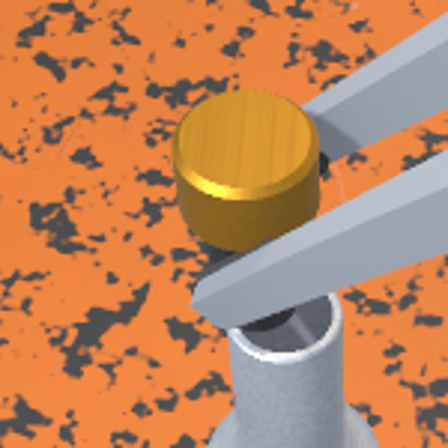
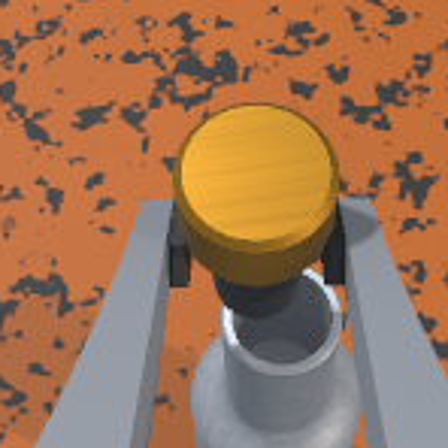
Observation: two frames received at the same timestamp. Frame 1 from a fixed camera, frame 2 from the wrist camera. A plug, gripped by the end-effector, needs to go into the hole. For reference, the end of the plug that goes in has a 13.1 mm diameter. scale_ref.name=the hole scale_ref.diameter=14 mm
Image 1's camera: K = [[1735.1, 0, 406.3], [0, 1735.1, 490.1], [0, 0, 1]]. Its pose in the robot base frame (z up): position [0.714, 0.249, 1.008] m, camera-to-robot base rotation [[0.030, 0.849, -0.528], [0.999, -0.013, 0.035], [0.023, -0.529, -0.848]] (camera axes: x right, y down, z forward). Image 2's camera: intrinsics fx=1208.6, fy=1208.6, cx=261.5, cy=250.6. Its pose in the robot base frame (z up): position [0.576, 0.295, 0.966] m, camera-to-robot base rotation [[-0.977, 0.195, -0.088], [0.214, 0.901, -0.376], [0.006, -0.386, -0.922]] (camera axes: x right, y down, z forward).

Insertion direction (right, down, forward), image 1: [-0.02, 0.53, 0.85]
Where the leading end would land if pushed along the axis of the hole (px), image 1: x=259, y=329
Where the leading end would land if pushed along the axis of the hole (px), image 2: x=256, y=296
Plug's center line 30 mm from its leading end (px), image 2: x=256, y=180
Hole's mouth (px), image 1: x=284, y=313
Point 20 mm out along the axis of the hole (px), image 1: x=278, y=222
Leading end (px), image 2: x=256, y=278
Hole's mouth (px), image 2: x=281, y=316
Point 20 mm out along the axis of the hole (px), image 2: x=285, y=261
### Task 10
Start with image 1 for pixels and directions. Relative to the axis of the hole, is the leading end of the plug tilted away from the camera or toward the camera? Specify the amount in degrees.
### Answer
0 degrees
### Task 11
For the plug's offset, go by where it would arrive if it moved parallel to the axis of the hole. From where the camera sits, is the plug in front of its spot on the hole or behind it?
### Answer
in front
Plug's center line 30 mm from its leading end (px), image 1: x=245, y=150
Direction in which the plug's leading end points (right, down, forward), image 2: [0.00, 0.38, 0.92]
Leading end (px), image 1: x=257, y=299
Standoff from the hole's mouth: 7.0 mm
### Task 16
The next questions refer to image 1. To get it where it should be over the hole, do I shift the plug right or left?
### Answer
right
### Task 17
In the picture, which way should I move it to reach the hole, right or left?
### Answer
right
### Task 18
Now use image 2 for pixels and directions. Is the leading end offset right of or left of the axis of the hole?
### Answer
Left
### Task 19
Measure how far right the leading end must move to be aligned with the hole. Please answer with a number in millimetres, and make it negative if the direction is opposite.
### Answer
3.6
